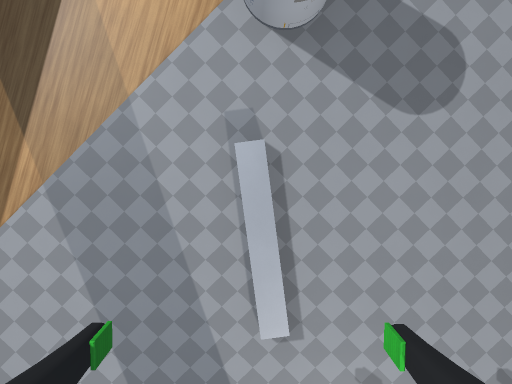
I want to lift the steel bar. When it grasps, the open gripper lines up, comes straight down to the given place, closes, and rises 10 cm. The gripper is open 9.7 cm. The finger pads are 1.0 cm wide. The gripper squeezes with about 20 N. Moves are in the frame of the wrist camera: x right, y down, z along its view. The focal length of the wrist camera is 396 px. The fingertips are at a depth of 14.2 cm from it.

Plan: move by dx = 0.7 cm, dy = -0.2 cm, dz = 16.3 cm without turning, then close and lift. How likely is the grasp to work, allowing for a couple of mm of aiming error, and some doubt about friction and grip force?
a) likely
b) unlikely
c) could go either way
a
